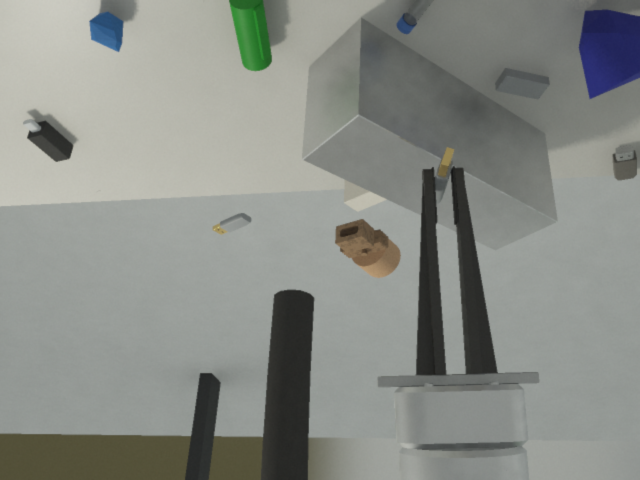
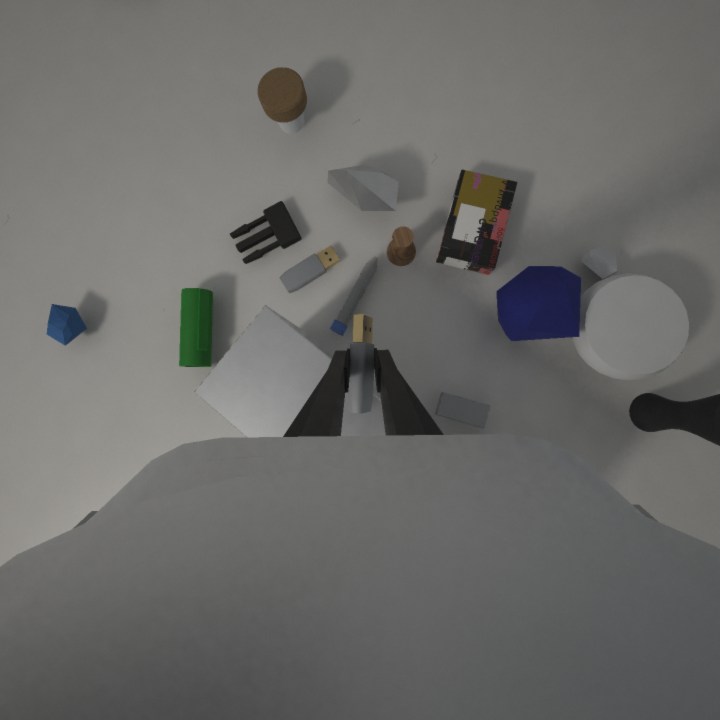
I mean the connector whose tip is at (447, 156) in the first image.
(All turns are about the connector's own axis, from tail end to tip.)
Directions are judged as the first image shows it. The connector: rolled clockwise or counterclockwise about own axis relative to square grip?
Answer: Clockwise
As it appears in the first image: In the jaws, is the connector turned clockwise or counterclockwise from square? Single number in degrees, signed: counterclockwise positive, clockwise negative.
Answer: -22
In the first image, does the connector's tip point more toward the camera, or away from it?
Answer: Toward
